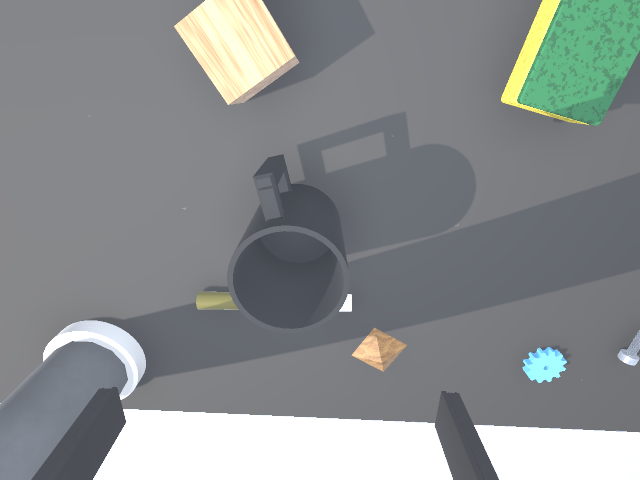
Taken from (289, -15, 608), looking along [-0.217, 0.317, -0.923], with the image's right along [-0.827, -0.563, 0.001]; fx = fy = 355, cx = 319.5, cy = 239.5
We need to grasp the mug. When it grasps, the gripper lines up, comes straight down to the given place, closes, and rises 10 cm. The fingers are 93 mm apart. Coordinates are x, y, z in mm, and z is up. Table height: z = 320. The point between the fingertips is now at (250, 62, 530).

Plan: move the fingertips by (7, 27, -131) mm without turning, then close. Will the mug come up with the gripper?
No.
